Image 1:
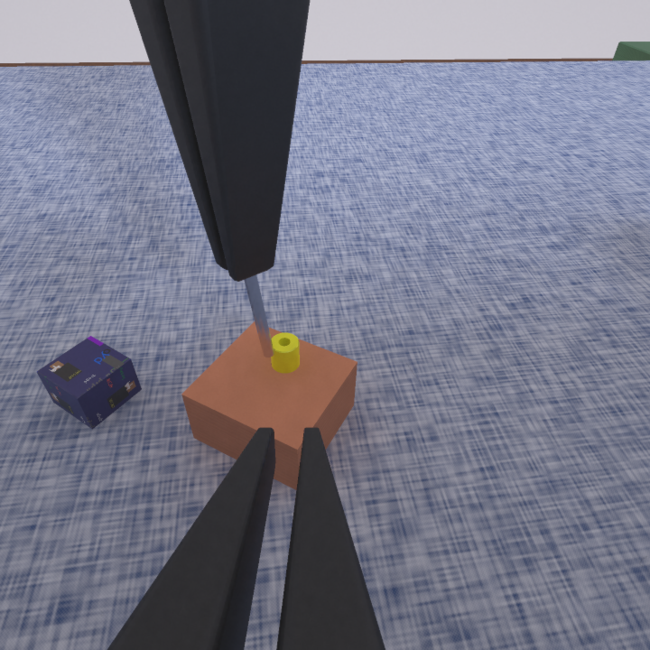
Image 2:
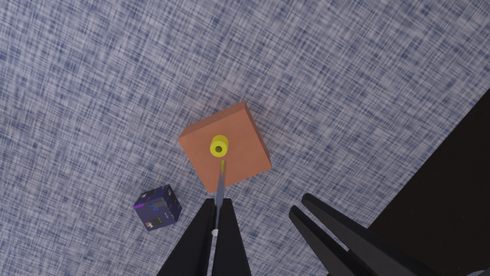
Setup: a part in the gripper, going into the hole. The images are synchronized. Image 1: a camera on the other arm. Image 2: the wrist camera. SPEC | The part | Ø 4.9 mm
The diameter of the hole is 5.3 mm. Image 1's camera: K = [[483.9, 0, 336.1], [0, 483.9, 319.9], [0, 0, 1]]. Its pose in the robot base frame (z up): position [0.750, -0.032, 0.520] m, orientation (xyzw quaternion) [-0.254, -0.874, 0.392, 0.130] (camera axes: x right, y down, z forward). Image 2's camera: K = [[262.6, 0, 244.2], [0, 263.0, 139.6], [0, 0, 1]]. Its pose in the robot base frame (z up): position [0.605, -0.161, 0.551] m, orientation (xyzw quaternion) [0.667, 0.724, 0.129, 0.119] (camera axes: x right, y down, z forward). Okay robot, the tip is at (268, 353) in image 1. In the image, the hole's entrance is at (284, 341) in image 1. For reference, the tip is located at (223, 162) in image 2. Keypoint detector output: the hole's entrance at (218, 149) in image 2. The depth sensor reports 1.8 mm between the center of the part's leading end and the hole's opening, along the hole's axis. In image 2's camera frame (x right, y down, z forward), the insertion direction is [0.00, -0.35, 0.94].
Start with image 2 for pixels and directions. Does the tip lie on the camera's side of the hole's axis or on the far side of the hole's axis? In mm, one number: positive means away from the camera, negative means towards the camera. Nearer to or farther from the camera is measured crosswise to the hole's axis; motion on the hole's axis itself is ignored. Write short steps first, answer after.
Image 2: tip at (223, 162), hole at (218, 149)
Image 1: tip at (268, 353), hole at (284, 341)
Let g be the gap along the axis, d the offset away from image 2's camera, and s the offset to the right in image 2
s ≈ 5.7 mm
In image 2 it looks 9.1 mm out along the axis: 0.39 g + 0.92 d - 0.03 s = 9.1
In image 1 it looks -4.5 mm out along the axis: 0.72 g - 0.22 d - 0.65 s = -4.5
Solving: g = 1.7 mm, d = 9.3 mm
Answer: 9.3
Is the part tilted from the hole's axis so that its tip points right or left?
left
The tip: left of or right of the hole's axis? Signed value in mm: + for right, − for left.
5.7
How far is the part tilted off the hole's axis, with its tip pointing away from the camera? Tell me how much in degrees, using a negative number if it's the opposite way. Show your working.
Tip at (223, 162)
50 mm back along its center line: (218, 208)
If it were straight, that would be at (217, 200)
The difference has a component of 8.3 px away from the camera
At about 1.48 px/mm, that's 8.3 / 1.48 = 5.6 mm
Its back end leans asin(5.6 / 50) = 6° that way, so its tip points towards the camera
Answer: -6
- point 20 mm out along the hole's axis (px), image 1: (282, 307)
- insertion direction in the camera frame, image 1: [-0.03, 0.75, 0.66]
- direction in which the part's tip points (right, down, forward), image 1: [0.06, 0.69, 0.72]
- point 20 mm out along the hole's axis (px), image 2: (215, 160)
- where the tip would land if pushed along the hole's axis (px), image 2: (223, 161)
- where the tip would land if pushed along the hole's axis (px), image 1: (269, 356)
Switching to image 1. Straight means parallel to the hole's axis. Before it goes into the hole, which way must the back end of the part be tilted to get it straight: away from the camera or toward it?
The back end must be tilted 4° away from the camera.
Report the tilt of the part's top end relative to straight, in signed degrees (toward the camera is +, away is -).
+4°
